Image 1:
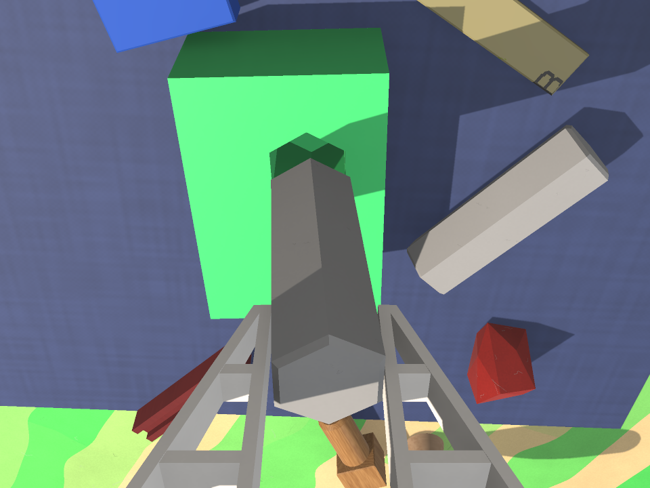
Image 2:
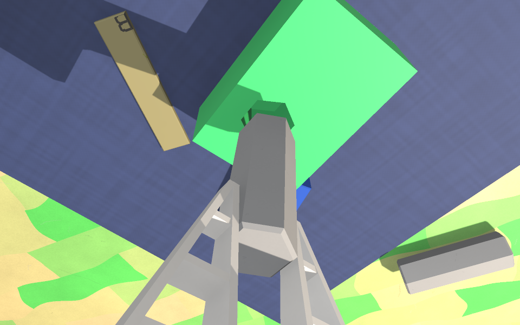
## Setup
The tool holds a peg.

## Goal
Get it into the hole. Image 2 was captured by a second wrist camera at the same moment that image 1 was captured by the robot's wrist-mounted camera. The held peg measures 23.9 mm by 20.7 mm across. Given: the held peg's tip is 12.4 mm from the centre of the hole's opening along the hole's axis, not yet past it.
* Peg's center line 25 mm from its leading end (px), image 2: (264, 169)
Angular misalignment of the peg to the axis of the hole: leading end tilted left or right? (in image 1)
Left
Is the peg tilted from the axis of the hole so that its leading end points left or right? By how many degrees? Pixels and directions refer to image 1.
Left, 3.7 deg
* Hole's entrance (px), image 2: (267, 122)
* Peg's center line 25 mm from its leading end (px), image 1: (316, 250)
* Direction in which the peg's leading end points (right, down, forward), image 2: [0.06, -0.56, 0.83]
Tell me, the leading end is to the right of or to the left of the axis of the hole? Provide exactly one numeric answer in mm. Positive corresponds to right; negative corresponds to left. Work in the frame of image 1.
1
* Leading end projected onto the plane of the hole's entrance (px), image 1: (311, 171)
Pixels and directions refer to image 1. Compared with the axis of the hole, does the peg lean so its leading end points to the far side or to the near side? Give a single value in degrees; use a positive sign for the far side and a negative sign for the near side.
2.4
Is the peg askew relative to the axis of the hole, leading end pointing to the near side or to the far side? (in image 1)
Far side
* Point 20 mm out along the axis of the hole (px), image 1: (306, 211)
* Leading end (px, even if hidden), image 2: (267, 135)
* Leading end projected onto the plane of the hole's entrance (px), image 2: (266, 121)
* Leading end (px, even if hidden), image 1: (310, 195)
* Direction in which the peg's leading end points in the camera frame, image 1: [-0.07, -0.58, 0.81]
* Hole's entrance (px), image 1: (308, 170)
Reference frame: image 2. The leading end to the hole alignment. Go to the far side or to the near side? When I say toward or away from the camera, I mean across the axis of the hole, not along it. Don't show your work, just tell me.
Far side
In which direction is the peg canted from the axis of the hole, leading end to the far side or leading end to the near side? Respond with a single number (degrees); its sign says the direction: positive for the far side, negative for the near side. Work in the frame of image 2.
1.0
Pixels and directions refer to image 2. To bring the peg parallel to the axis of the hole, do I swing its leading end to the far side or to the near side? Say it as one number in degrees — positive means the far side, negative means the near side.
-1.0
